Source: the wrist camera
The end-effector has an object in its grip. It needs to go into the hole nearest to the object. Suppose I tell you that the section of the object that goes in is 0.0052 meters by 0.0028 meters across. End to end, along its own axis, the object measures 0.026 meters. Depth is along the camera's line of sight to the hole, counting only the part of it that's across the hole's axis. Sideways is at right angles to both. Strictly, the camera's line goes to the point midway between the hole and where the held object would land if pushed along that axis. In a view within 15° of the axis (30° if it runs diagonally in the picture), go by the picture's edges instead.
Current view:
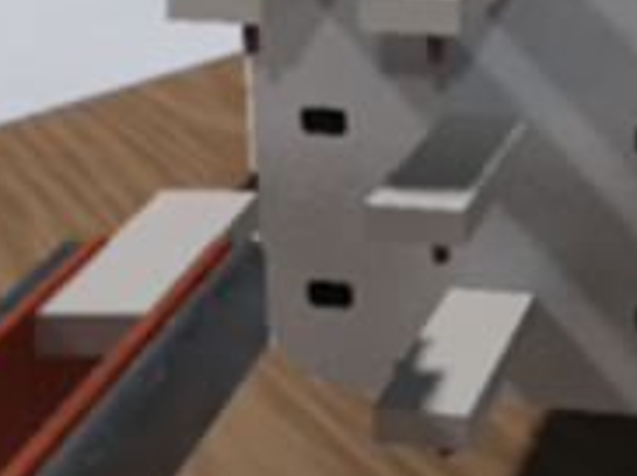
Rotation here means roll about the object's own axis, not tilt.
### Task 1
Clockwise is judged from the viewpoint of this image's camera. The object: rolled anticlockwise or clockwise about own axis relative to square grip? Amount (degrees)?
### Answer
0 degrees
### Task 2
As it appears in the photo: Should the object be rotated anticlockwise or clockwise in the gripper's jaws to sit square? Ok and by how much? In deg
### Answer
0 degrees
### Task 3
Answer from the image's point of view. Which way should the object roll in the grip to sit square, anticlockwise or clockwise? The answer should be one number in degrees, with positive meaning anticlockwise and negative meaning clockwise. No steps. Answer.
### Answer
0
